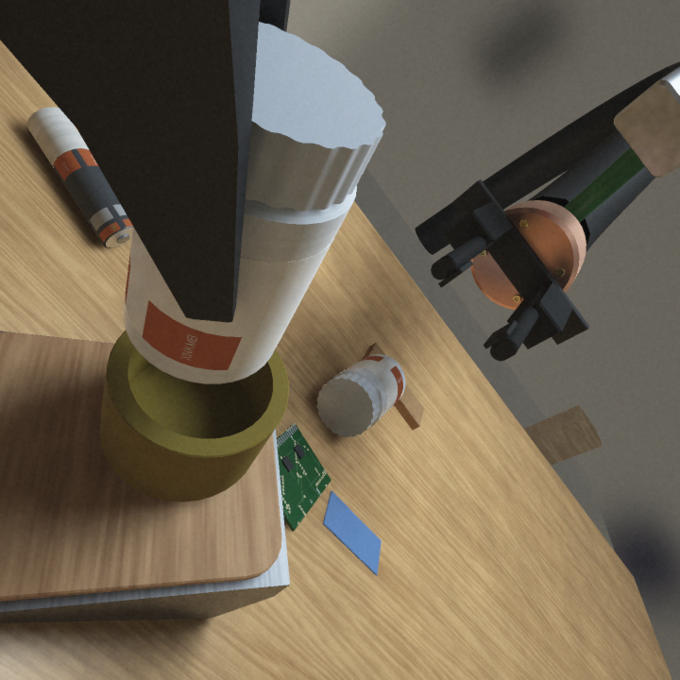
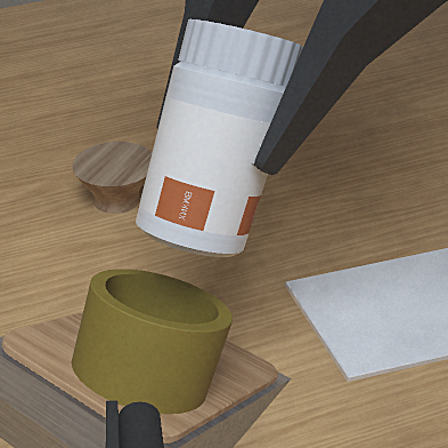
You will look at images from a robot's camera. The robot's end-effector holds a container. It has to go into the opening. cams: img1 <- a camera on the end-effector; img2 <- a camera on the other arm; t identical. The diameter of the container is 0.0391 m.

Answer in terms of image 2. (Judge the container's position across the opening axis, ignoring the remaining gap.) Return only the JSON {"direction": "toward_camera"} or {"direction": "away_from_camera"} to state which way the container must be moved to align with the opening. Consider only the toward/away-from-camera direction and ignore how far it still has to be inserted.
{"direction": "toward_camera"}

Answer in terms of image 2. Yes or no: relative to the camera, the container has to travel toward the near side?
Yes

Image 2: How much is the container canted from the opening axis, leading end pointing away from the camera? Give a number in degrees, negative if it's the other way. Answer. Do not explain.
-1
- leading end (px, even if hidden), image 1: (203, 323)
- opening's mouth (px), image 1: (205, 373)
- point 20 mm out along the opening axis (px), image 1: (220, 333)
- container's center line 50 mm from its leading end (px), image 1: (255, 164)
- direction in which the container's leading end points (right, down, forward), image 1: [-0.40, 0.58, 0.71]
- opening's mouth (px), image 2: (162, 297)
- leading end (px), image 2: (187, 239)
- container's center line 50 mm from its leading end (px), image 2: (229, 91)
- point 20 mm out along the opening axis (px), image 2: (177, 245)
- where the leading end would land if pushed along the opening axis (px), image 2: (171, 296)
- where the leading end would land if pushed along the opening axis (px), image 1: (188, 370)
